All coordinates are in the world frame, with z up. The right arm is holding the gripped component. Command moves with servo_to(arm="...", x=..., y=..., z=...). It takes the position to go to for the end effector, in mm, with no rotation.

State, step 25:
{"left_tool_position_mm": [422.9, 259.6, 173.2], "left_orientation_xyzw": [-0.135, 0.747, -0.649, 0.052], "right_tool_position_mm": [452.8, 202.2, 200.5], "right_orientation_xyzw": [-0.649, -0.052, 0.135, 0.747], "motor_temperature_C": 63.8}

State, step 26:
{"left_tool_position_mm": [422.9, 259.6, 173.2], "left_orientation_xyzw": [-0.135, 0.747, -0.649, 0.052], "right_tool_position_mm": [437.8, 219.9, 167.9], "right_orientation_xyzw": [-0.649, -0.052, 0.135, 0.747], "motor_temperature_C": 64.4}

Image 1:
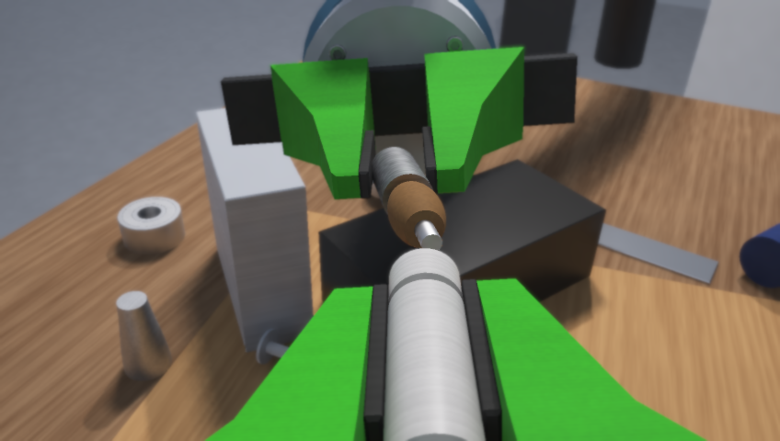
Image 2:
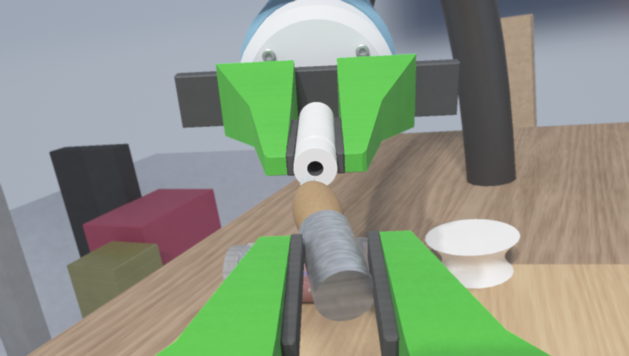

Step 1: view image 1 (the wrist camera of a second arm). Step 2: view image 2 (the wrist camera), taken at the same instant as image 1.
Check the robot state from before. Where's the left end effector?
[422.9, 259.6, 173.2]
